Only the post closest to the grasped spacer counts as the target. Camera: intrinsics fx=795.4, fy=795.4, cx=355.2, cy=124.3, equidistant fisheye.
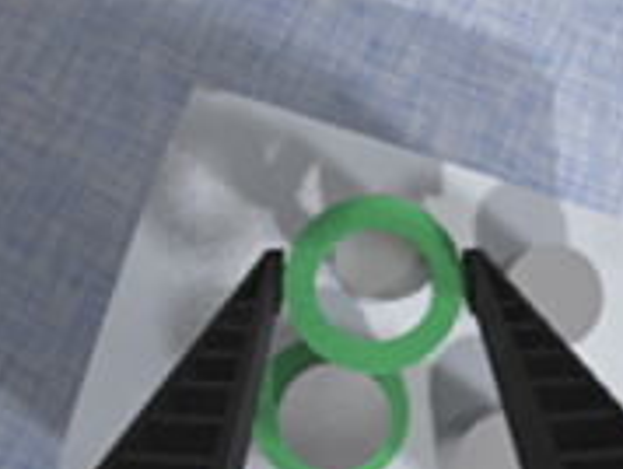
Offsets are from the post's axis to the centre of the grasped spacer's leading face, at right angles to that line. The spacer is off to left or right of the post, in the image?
Left
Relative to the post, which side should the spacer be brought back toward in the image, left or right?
Right
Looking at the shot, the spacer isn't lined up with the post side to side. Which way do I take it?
Right
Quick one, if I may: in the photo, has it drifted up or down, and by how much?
Down, 9.6 mm
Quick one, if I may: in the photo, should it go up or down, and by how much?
Up, 9.6 mm
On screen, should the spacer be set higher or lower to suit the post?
higher
